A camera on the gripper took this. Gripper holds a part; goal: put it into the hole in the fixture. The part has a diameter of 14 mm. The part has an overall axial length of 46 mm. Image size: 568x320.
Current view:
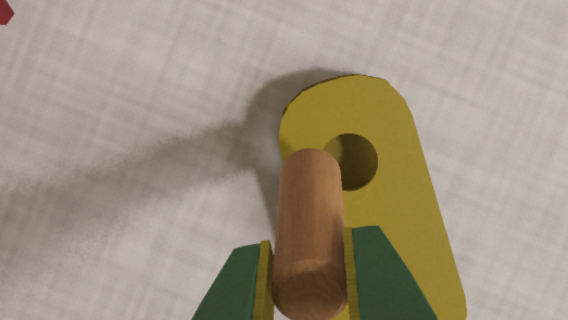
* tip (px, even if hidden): x=310, y=171
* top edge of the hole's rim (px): x=349, y=133
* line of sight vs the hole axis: 9°
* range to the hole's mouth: 18.4 cm
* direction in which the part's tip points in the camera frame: [0.00, -0.38, 0.93]
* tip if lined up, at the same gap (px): x=352, y=170
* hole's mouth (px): x=348, y=162
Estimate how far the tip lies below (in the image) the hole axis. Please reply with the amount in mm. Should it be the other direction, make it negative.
0
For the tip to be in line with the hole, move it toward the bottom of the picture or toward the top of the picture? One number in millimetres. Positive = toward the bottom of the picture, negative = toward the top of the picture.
0
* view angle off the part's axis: 29°
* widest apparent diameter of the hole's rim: 58 px
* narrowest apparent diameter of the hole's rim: 58 px
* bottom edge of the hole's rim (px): x=348, y=191
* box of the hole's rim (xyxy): [319, 133, 378, 191]
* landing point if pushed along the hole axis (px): x=309, y=163
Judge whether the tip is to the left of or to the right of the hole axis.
left
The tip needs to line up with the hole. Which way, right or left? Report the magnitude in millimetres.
right, 10 mm
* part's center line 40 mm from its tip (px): x=310, y=277
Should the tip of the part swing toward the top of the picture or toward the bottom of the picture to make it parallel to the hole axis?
down
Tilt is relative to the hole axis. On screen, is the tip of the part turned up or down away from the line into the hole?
up
